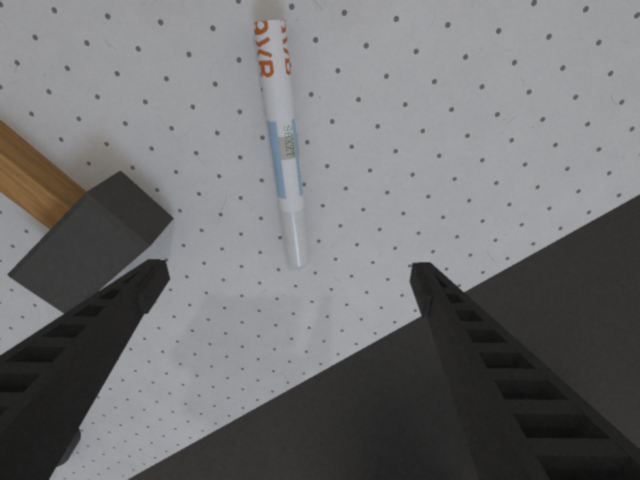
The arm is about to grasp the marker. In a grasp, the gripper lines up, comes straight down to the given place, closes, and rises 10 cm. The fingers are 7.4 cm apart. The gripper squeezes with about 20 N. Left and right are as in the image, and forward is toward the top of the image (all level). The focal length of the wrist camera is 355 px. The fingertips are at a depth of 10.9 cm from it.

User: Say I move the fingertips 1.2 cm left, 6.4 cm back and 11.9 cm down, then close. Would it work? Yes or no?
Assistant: Yes

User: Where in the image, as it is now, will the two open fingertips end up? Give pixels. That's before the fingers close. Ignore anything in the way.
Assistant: [237, 249] and [345, 250]

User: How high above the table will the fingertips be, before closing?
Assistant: 0.5 cm
